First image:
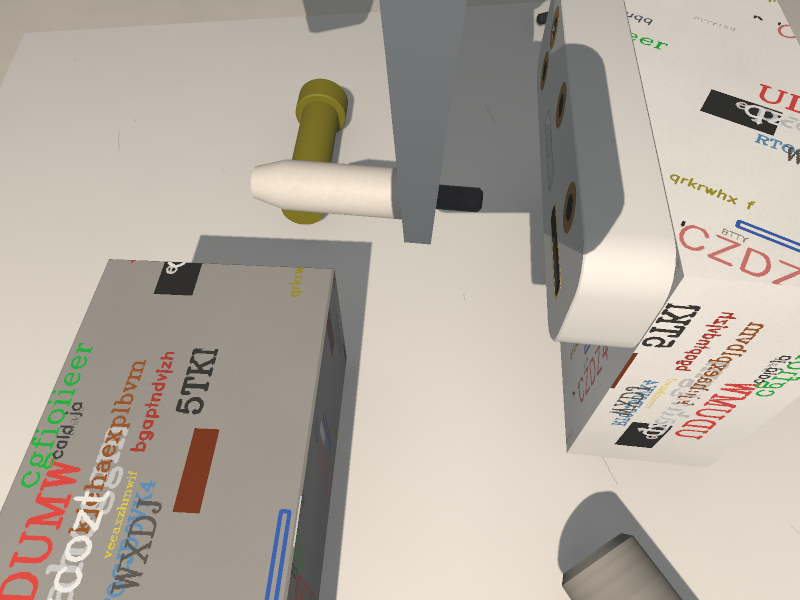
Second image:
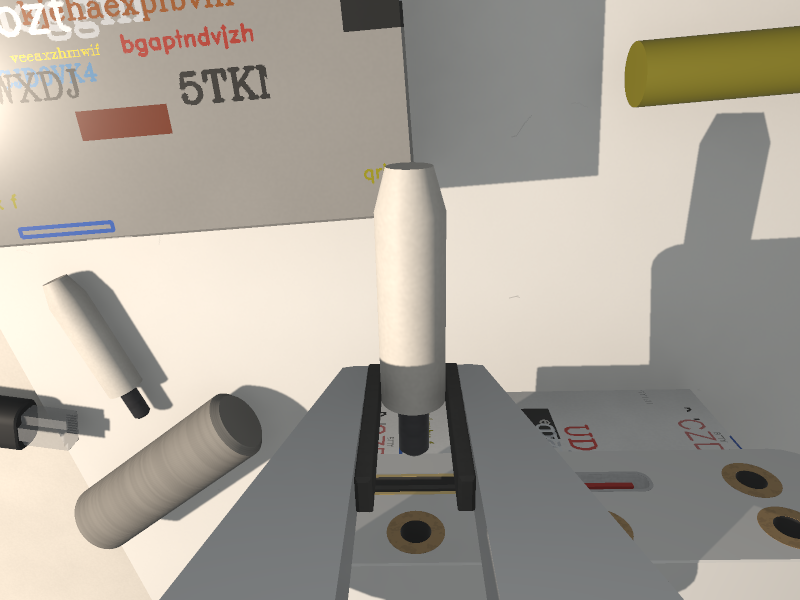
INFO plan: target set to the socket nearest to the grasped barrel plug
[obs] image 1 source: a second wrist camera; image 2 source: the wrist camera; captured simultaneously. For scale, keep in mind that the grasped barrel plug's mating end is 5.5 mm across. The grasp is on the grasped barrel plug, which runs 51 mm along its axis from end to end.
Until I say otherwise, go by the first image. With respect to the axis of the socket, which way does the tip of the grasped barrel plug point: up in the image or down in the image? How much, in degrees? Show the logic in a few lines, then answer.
Tip at (482, 200)
50 mm back along its center line: (262, 182)
If it were straight, that would be at (261, 182)
The difference has a component of 0.1 px down in the image
At about 4.47 px/mm, that's 0.1 / 4.47 = 0.0 mm
Its rear end leans asin(0.0 / 50) = 0° that way
So: 0°

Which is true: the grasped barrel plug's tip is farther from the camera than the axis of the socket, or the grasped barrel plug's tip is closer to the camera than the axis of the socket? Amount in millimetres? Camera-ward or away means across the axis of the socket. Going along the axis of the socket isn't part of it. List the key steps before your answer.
The first image: tip at (482, 200), socket at (569, 207)
The second image: tip at (414, 449), socket at (415, 531)
Let g be the gap along the axis, d the offset away from the first image's camera, and s the offset downward in the first image
s ≈ -0.1 mm
In the first image it looks 18.8 mm out along the axis: 0.98 g + 0.21 d = 18.8
In the second image it looks 0.0 mm across the axis (right is positive): 0.71 d - 0.7 s = 0.0
Solving: g = 19.2 mm, d = -0.1 mm
So: 0.1 mm closer
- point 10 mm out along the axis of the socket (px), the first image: (523, 204)
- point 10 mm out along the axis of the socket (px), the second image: (415, 490)
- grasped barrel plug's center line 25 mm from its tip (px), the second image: (412, 325)
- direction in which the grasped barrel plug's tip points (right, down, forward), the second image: [0.02, 0.93, 0.37]
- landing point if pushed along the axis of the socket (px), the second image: (415, 531)
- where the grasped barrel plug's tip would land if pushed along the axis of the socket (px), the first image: (569, 207)
